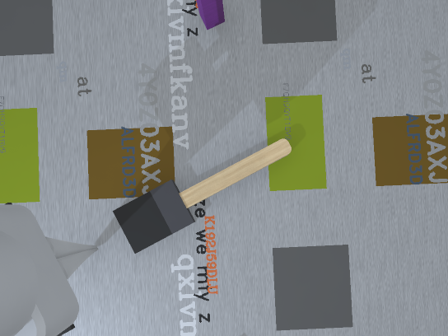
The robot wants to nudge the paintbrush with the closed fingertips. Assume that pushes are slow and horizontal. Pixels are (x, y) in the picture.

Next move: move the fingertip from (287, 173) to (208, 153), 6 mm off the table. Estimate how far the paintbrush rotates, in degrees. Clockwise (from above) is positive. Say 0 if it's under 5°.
-27
